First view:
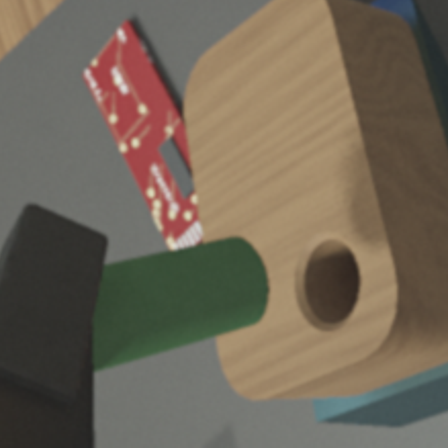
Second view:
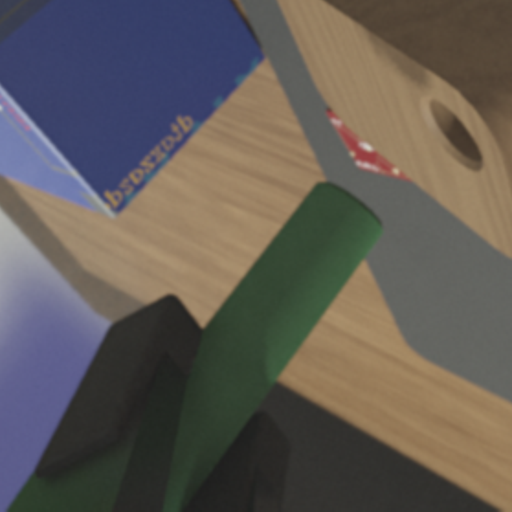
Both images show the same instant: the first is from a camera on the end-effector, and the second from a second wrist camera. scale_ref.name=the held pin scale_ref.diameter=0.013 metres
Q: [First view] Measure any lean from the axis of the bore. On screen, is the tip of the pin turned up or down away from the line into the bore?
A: up

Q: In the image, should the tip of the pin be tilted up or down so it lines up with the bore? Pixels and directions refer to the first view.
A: down

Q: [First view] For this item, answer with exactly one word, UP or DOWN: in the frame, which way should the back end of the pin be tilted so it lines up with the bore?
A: UP

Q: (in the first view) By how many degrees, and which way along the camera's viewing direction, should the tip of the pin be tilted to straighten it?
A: 3° away from the camera

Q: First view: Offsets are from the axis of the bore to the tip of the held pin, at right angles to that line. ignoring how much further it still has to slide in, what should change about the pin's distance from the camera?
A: make it farther

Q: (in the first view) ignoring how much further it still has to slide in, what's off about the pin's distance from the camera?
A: it's too close

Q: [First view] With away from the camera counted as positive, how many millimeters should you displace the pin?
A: 5.0 mm
